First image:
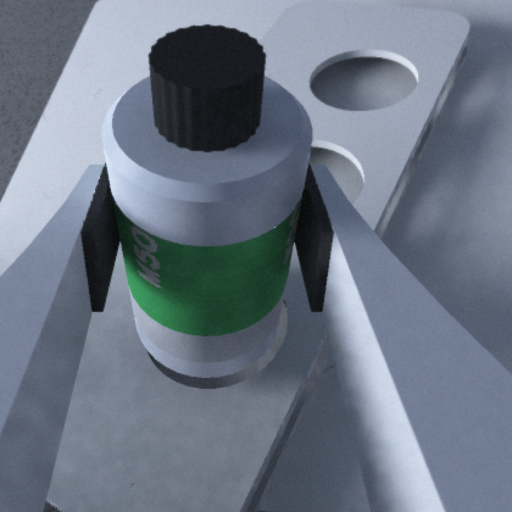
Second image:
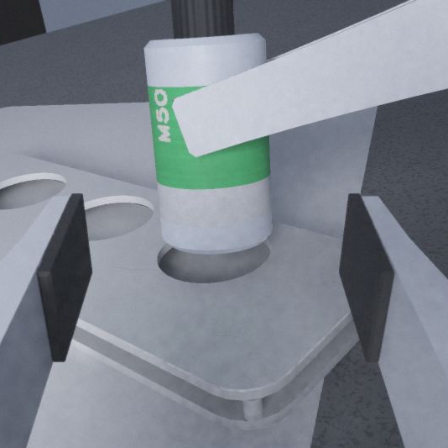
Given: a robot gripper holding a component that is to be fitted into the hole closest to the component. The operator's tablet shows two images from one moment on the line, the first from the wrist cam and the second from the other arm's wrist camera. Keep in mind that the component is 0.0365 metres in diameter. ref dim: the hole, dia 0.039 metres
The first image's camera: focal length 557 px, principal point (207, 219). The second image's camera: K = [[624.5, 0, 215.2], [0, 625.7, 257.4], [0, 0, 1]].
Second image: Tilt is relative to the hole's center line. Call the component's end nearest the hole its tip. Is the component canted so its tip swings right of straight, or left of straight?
Left

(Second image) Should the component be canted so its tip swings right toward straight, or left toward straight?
Right

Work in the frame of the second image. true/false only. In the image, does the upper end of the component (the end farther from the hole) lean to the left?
false

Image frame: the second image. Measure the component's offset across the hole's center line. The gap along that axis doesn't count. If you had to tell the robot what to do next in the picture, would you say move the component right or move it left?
I'd say move it left.

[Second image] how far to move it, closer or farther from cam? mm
farther, 1 mm

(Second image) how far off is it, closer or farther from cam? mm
closer, 1 mm

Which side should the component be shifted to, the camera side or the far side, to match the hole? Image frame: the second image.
The far side, 1 mm.

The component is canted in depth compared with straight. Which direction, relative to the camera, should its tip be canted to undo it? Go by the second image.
Away from the camera

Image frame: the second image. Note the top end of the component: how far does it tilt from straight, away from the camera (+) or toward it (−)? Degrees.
10°
